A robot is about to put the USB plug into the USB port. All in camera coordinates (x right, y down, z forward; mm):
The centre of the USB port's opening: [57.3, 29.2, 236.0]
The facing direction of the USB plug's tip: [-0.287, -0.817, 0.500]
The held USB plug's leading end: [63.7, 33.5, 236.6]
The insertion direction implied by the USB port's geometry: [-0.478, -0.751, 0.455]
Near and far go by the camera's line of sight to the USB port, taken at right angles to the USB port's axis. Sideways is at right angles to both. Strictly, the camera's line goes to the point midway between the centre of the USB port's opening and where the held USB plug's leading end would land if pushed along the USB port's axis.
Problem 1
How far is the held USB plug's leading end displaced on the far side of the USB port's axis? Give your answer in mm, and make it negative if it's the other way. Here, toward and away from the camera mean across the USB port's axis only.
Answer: 4.1

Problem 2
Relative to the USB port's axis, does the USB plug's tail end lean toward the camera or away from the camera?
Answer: toward

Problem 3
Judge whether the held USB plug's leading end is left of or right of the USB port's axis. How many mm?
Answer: 2.5 mm right

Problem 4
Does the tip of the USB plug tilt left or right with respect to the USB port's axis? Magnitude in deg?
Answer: 11° right
